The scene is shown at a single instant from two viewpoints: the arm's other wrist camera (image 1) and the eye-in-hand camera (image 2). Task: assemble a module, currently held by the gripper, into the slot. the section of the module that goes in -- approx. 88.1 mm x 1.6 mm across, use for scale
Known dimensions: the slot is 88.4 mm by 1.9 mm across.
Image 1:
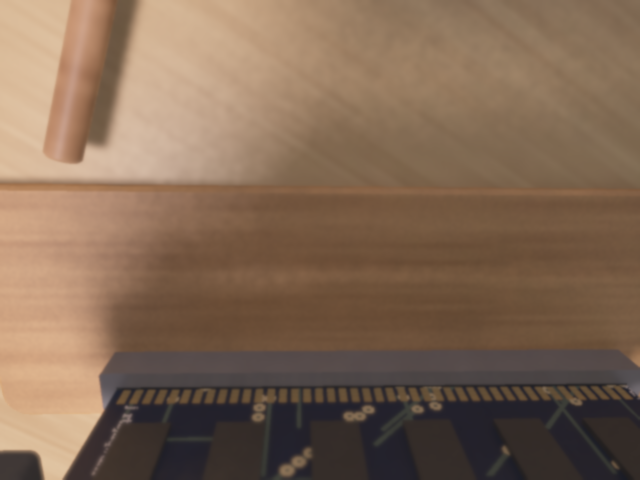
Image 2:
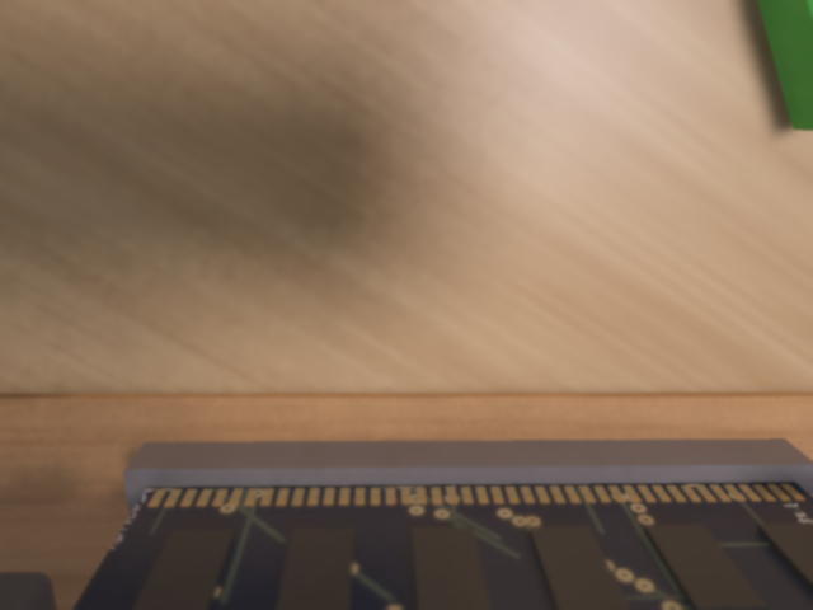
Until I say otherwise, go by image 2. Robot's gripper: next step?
It's lined up and straight, so guide it straight in.
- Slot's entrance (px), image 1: (377, 390)
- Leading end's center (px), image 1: (376, 390)
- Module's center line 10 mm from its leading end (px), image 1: (386, 430)
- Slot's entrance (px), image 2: (478, 490)
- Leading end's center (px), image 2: (478, 490)
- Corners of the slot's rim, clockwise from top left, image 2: (160, 486), (783, 481), (781, 493), (161, 499)
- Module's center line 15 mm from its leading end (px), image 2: (499, 568)
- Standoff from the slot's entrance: 0.2 mm
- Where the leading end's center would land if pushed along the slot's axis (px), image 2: (478, 489)
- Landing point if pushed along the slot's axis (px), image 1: (376, 390)
